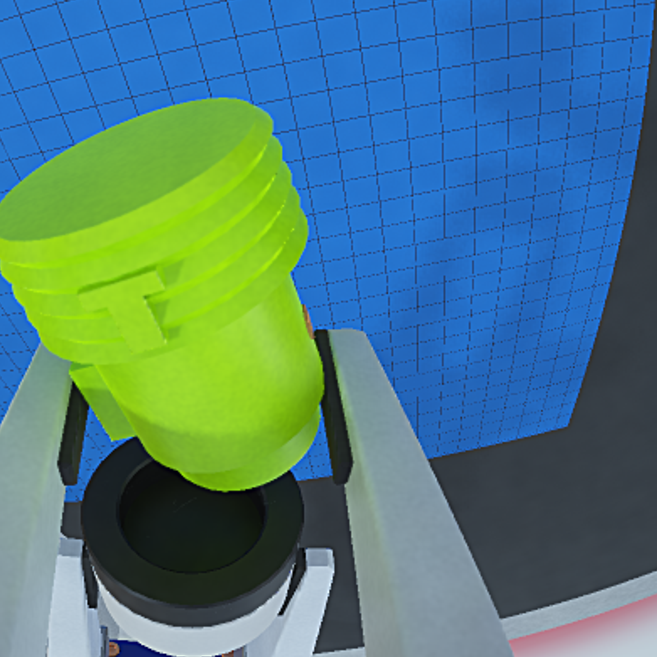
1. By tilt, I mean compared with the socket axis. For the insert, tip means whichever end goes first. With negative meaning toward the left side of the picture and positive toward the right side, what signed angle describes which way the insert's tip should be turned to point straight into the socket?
-21°

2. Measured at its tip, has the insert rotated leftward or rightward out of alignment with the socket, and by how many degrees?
Rightward, 21°

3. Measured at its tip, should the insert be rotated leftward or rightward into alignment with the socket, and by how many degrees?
Leftward, 21°

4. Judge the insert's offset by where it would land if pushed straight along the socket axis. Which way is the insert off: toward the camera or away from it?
Away from the camera, 4 mm.

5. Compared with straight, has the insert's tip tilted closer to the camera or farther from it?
Closer to the camera.

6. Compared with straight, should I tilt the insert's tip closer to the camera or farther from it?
Farther from the camera.

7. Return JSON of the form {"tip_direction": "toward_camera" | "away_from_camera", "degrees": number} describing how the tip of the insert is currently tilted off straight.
{"tip_direction": "toward_camera", "degrees": 7}

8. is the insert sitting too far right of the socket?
yes

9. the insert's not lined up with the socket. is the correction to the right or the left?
to the left
